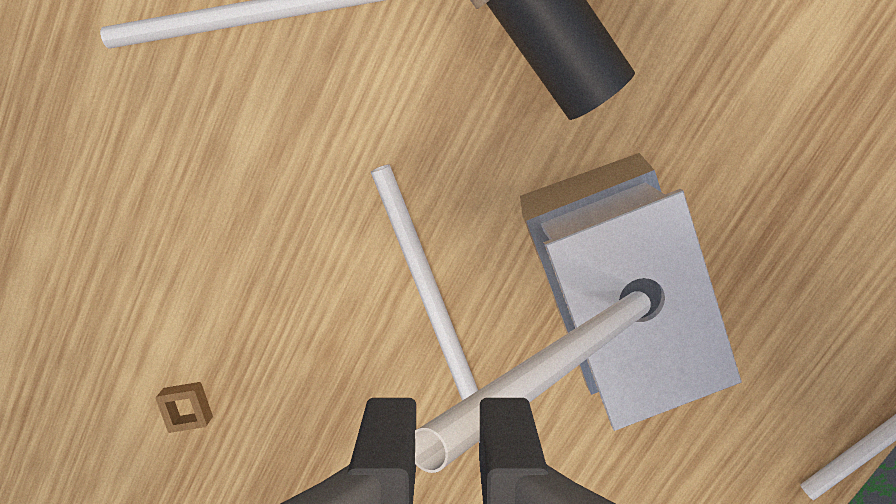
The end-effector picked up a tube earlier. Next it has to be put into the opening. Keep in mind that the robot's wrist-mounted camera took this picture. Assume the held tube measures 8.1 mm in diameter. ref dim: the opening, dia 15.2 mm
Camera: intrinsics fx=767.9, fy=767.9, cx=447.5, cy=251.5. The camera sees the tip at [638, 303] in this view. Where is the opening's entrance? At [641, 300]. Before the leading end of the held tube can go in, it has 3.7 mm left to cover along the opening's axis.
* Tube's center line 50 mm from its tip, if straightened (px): [696, 370]

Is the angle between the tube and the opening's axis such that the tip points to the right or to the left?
Right

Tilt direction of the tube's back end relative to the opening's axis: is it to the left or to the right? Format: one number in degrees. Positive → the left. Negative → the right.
+33
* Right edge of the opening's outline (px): [664, 299]
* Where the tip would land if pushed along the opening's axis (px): [634, 299]
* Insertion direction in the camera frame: [-0.07, -0.28, 0.96]
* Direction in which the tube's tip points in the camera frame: [0.49, -0.14, 0.86]

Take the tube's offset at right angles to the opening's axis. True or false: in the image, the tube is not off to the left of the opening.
False

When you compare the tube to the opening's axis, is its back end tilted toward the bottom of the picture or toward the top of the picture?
Up
